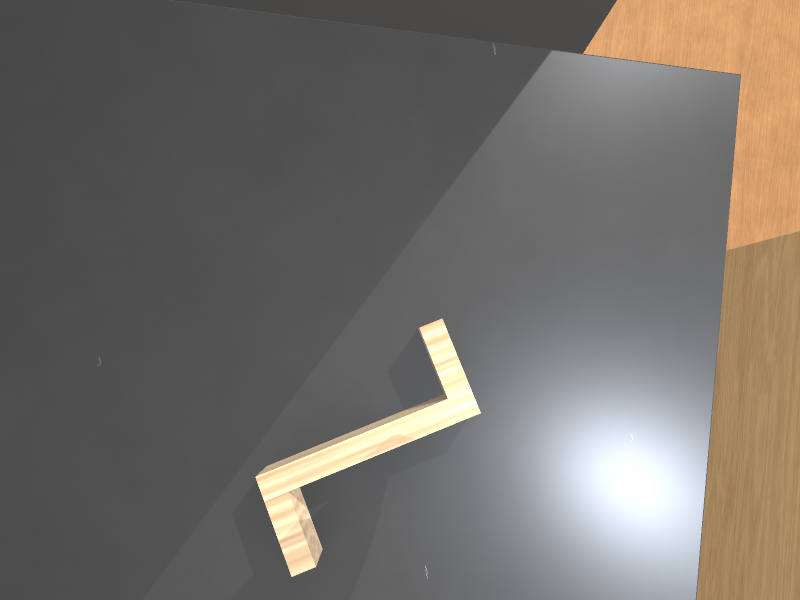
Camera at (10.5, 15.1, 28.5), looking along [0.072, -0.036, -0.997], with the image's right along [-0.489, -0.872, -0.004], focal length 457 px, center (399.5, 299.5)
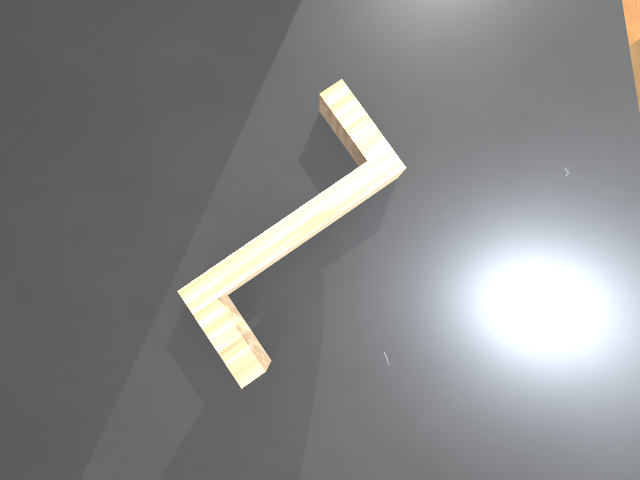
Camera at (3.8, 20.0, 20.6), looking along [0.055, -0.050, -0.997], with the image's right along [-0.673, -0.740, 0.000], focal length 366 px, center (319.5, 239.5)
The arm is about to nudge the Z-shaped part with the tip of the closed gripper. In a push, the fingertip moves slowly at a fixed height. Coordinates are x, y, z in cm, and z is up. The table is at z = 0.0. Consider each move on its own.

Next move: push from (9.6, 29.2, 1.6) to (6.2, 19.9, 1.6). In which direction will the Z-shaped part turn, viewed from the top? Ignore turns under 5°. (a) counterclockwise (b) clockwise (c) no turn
a

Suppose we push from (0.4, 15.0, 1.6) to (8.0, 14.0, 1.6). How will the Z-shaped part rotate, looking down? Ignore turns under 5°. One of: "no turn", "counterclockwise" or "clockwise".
counterclockwise
